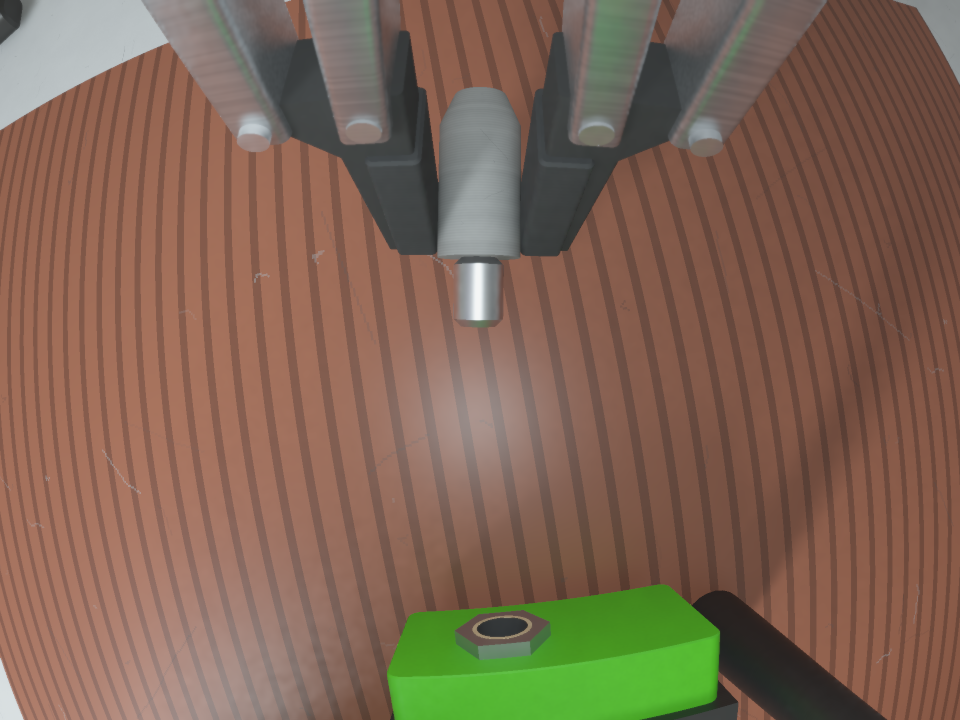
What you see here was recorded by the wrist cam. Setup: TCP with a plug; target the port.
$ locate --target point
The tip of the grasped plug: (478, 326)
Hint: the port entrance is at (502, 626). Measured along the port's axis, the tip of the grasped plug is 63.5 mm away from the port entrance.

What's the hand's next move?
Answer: Tilt the plug's back end 6° left and 14° away from the camera, pivoting on its leading end. Shift the plug 1 mm left and 1 mm away from the camera. Then slide it straight in.
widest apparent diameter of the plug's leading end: 35 px
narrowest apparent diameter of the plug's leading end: 2 px
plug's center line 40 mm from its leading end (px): (480, 134)
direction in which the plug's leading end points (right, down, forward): [-0.01, 0.99, 0.13]
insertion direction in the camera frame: [0.09, 0.99, -0.11]
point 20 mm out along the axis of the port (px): (494, 538)
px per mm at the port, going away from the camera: 1.8
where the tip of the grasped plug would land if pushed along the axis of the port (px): (505, 627)
